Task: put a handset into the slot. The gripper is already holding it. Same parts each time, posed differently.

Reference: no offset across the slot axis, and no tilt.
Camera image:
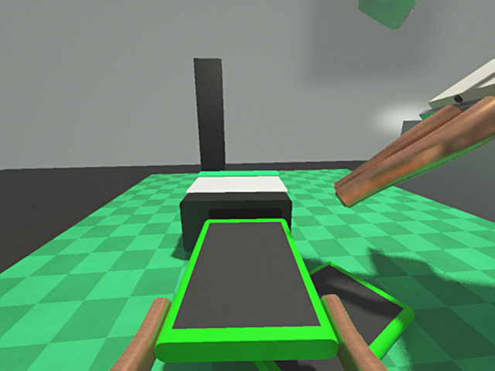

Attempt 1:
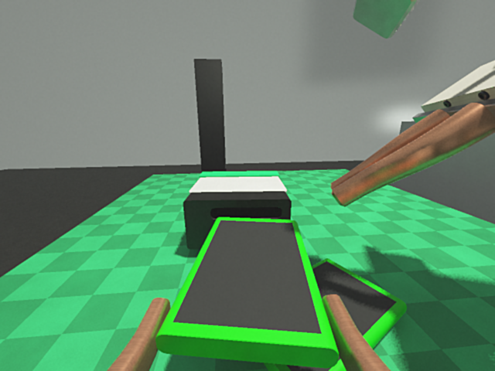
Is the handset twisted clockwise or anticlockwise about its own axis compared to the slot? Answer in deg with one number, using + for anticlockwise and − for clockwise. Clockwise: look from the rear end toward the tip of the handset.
-1
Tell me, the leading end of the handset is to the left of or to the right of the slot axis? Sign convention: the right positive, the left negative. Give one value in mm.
8.2

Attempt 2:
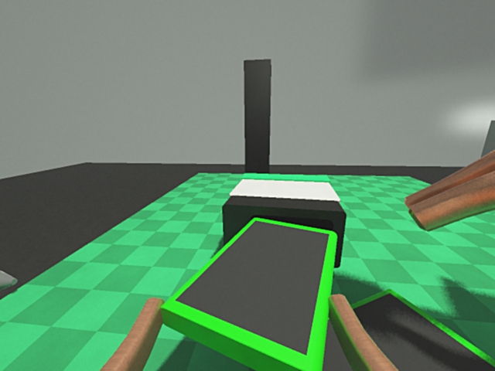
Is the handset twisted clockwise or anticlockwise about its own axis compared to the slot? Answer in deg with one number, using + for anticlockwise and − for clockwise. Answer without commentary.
0
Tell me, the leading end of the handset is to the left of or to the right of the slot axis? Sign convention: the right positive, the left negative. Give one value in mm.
0.5

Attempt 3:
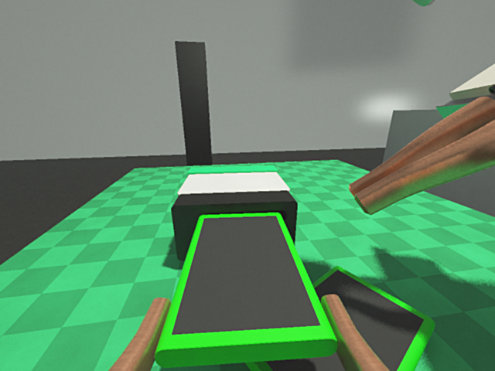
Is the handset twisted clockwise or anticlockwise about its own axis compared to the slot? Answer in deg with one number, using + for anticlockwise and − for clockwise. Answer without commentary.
0
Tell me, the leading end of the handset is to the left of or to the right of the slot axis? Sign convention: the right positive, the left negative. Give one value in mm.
-4.9

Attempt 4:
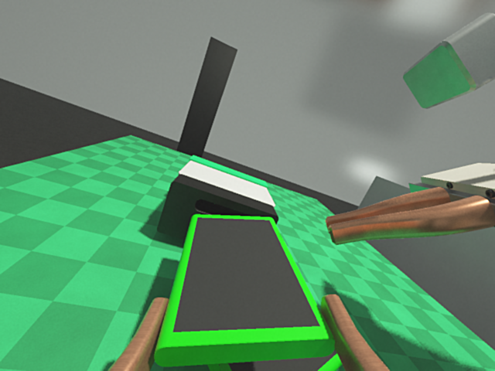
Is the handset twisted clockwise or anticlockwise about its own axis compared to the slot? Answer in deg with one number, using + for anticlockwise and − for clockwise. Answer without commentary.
16
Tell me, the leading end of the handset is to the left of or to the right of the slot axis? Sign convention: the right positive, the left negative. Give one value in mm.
1.6

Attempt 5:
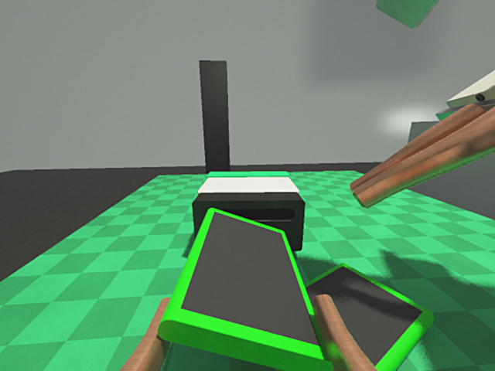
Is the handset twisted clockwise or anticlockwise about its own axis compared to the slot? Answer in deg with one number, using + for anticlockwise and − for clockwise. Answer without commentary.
-20
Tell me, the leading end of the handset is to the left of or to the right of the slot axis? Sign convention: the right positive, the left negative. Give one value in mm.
-10.5

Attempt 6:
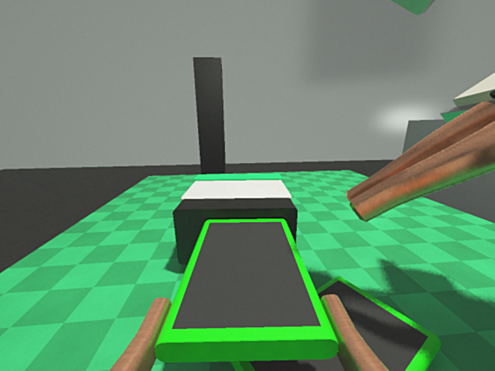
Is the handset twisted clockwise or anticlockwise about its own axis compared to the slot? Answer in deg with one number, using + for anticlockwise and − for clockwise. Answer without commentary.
0
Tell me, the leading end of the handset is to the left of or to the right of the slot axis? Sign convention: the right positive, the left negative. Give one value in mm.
-0.2

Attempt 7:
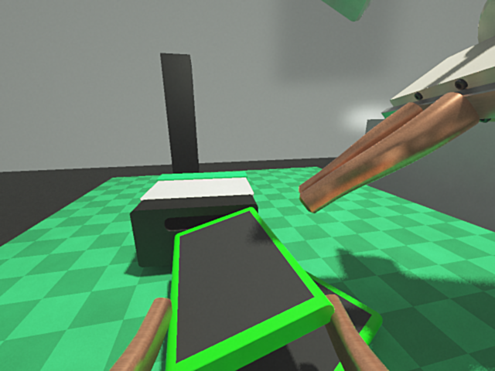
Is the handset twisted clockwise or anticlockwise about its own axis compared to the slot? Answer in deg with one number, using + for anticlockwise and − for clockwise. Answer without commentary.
14
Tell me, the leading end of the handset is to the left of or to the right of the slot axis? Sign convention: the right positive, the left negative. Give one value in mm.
7.9
